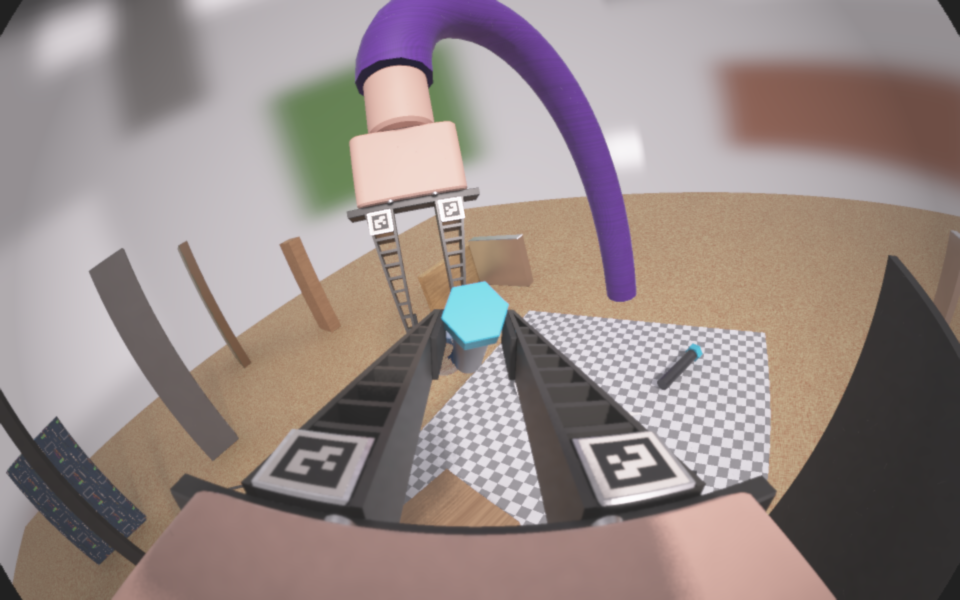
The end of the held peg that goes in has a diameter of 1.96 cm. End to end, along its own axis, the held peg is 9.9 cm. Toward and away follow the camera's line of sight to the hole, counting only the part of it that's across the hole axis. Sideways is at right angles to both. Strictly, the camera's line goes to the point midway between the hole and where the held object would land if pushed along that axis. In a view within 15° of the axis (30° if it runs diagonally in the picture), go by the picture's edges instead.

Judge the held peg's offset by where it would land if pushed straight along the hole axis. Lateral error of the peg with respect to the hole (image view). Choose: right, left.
Right

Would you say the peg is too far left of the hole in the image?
No

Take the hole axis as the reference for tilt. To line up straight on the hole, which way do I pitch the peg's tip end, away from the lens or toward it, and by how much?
Toward the lens, 26°

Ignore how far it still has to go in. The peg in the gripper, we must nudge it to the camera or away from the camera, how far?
To the camera, 7 mm.

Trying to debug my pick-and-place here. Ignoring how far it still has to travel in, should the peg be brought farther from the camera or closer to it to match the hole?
Closer

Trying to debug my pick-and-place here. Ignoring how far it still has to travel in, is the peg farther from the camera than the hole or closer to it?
Farther
